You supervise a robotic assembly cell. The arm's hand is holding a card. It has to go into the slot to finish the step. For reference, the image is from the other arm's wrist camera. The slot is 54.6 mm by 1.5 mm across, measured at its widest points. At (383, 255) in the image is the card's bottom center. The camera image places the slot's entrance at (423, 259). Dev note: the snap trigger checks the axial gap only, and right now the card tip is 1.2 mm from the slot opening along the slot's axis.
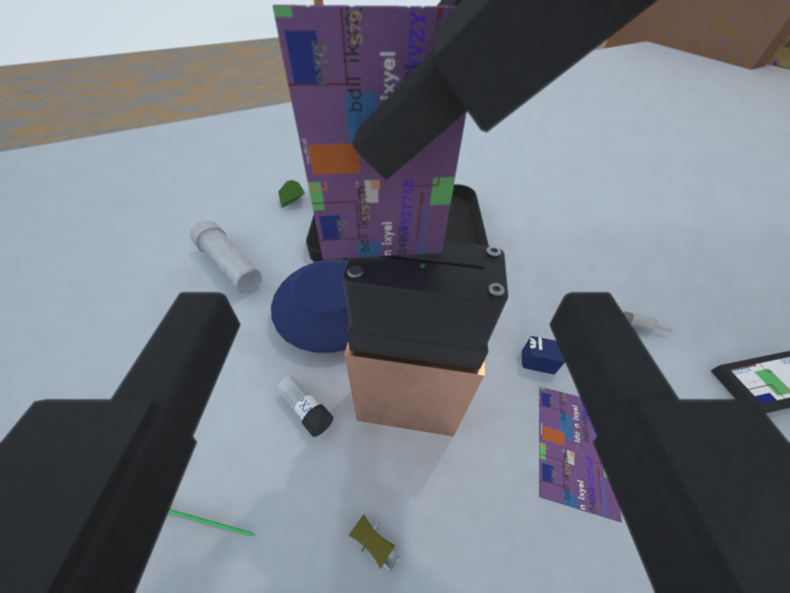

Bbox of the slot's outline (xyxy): [366, 251, 482, 268]
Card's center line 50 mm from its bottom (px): (382, 146)
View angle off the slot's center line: 47 degrees
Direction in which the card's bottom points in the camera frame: [-0.02, 0.64, 0.77]
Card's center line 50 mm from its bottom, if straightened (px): (382, 146)
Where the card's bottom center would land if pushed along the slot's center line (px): (383, 257)
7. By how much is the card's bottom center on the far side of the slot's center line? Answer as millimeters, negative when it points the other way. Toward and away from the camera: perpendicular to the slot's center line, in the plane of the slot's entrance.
0
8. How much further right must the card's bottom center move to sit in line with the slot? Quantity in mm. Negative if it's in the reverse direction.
18
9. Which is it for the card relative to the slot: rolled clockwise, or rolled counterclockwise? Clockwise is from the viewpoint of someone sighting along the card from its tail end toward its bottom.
Counterclockwise
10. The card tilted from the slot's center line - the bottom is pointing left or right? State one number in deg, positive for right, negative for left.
0
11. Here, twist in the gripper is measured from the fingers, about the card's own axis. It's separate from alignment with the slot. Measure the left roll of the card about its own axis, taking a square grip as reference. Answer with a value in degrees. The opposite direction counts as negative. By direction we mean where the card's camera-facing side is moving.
-11
